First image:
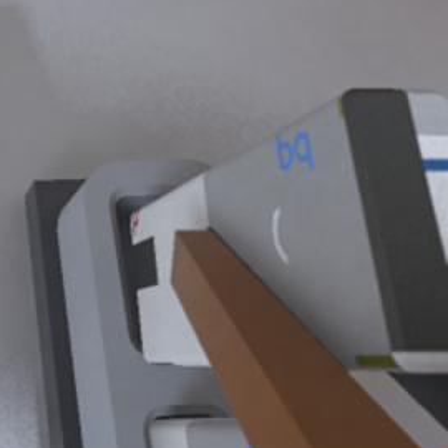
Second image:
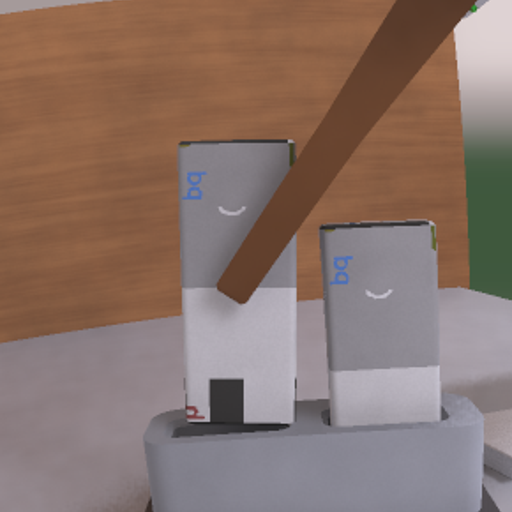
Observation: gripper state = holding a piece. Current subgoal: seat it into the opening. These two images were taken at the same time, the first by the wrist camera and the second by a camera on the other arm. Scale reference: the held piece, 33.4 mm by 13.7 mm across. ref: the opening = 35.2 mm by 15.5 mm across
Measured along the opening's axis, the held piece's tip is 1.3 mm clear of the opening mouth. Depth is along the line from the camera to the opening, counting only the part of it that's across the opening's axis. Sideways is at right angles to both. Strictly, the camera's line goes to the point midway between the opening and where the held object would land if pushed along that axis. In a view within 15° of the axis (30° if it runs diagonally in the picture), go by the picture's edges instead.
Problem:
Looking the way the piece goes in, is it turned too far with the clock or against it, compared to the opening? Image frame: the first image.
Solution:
With it

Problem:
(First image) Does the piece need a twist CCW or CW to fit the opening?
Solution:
It needs a 2° twist CCW.

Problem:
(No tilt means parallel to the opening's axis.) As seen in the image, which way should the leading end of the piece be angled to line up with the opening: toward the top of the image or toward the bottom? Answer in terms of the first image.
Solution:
bottom

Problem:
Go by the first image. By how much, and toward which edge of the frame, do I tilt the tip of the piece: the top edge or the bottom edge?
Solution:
4° toward the bottom edge

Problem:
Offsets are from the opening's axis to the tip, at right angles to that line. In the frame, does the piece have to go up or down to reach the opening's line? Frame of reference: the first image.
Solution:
It has to go up in the frame.
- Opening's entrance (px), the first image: [160, 267]
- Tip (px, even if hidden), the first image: [165, 285]
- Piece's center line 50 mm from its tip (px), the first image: [278, 257]
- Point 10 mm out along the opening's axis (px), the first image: [176, 258]
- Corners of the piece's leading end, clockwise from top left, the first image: [133, 216], [183, 216], [200, 359], [147, 359]
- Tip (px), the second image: [241, 419]
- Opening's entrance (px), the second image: [227, 424]
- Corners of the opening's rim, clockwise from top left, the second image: [174, 420], [283, 413], [284, 428], [168, 436]
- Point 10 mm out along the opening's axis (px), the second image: [224, 393]
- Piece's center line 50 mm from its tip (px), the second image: [239, 256]
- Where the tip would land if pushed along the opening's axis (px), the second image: [242, 423]
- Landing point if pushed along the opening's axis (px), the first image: [163, 286]
